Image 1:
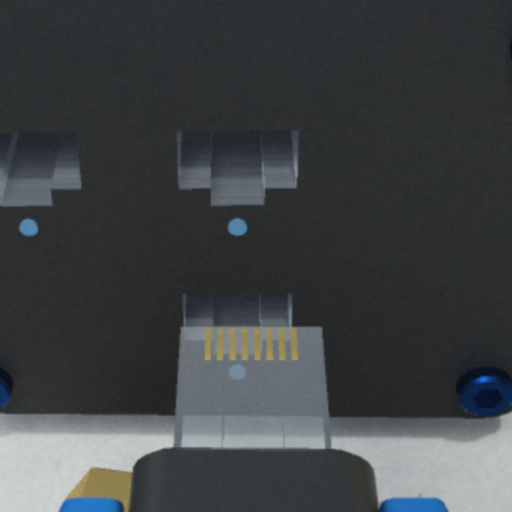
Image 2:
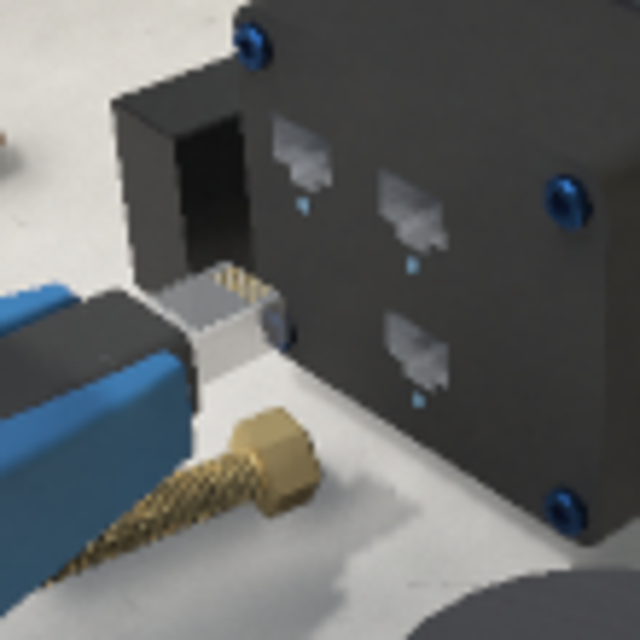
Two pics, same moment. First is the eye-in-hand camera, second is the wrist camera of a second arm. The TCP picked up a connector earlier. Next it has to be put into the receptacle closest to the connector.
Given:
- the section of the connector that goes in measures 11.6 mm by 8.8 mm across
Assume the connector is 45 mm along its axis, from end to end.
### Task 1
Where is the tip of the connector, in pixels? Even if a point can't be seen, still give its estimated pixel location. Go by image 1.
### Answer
x=251, y=353
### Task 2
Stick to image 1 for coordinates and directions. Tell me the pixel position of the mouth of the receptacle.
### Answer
x=237, y=160
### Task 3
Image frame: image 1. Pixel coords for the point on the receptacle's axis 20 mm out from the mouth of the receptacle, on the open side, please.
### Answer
x=240, y=291
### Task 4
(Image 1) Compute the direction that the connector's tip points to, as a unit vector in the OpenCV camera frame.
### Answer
[0.07, -0.57, 0.82]
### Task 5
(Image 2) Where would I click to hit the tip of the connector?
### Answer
x=259, y=300
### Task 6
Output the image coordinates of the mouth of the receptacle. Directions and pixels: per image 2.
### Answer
x=411, y=208
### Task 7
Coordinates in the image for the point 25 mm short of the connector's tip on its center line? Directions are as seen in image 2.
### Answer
x=86, y=383
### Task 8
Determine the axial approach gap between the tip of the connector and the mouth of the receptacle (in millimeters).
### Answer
25.7 mm
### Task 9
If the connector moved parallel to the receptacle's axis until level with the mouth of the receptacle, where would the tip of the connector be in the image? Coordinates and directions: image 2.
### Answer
x=416, y=223
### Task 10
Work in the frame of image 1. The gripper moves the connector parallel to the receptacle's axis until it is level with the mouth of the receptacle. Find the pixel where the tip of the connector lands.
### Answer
x=245, y=174
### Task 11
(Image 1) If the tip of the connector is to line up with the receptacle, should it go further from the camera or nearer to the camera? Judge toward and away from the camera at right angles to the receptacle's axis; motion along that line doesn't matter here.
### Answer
nearer
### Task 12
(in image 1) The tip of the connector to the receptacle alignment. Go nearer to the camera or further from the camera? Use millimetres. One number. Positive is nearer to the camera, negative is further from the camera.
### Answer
1.8
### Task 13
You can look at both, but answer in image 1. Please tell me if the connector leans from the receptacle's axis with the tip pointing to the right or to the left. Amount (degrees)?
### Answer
right, 1°
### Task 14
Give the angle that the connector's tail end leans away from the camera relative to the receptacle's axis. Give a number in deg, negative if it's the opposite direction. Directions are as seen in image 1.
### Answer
0
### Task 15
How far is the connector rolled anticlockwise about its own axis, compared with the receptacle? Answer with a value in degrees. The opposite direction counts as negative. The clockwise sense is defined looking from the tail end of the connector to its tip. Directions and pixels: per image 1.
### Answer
1
